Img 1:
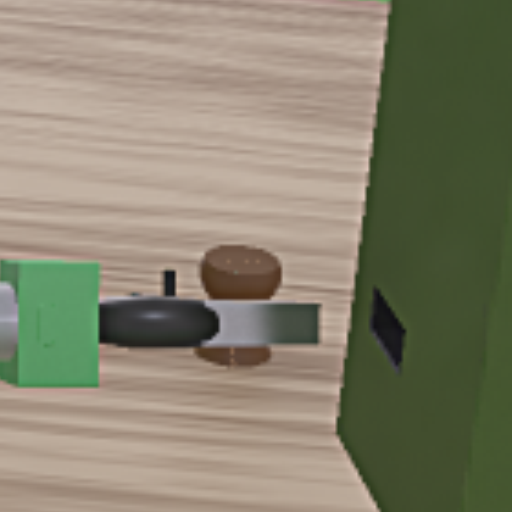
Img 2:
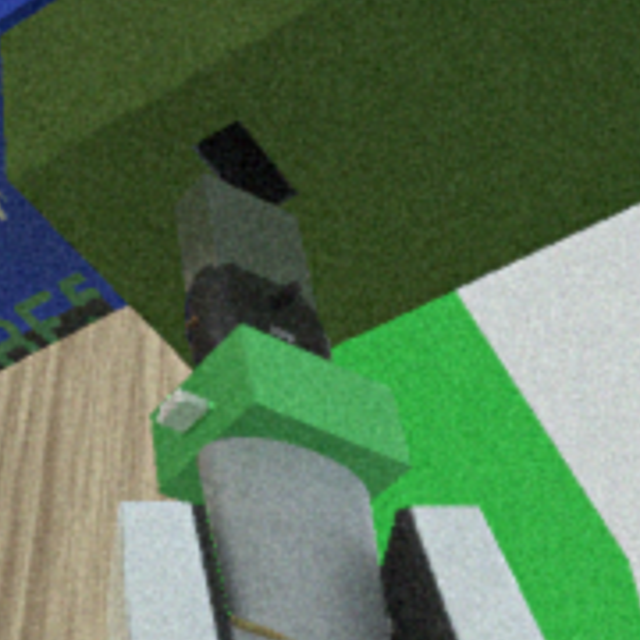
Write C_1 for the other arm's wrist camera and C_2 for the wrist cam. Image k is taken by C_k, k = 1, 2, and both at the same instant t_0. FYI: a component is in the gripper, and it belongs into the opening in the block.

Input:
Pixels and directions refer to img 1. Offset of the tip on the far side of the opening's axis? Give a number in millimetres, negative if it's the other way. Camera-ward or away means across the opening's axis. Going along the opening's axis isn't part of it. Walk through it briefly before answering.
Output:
Img 1: tip at (307, 322), opening at (386, 329)
Img 2: tip at (235, 208), opening at (245, 170)
Let g be the gap along the axis, d the offset away from img 1's camera, and s the offset downward in img 1
s ≈ -0.9 mm
In img 1 it looks 9.5 mm out along the axis: 0.95 g + 0.3 d = 9.5
In img 2 it looks 3.7 mm out along the axis: 0.66 g - 0.52 d + 0.54 s = 3.7
Solving: g = 9.0 mm, d = 3.3 mm
Answer: 3.3
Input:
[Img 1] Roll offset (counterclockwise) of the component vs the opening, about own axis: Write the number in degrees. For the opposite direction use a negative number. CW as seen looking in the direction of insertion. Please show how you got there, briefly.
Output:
Across its tip, its midline runs from (307, 341) to (307, 302)
Matched to the opening, that would run from (305, 339) to (309, 304)
So it's rolled about 23° counterclockwise
Answer: 23
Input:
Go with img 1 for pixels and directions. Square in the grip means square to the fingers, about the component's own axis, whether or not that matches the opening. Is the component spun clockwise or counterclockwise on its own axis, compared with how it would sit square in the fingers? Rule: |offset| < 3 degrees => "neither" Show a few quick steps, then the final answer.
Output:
Across its tip, its midline runs from (307, 341) to (307, 302)
Square in the fingers, that would run from (309, 339) to (305, 304)
So it's rolled about 28° clockwise
Answer: Clockwise
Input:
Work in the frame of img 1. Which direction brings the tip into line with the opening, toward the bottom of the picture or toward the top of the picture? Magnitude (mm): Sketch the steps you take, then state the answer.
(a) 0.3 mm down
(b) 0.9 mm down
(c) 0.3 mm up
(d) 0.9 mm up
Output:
Tip at (307, 322), opening at (386, 329)
Gap along the axis ≈ 8.9 mm
Pushed straight in, it lands at (378, 322)
Its miss has a component of 7.7 px toward the top of the picture
Scale that way ≈ 8.28 px/mm
Offset = 7.7 / 8.28 = 0.9 mm
Answer: b
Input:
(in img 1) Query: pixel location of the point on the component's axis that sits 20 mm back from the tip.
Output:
(145, 321)
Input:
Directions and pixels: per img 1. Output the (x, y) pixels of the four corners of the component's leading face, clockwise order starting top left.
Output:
(295, 301), (320, 303), (320, 343), (294, 339)
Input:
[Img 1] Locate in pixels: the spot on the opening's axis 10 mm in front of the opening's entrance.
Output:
(306, 329)
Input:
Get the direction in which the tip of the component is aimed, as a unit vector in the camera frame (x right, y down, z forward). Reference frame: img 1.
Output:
[0.98, 0.01, 0.20]
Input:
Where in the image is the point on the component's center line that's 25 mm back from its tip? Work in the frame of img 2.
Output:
(267, 385)
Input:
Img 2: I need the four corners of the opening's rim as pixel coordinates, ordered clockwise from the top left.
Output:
(194, 146), (238, 122), (295, 194), (252, 216)
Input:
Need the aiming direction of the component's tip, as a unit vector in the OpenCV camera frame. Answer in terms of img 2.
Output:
[-0.01, -0.76, 0.65]
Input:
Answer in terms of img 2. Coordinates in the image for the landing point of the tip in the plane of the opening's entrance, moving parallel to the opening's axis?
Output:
(225, 153)
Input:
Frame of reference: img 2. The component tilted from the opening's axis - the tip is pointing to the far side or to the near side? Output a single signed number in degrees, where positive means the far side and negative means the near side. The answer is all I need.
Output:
0
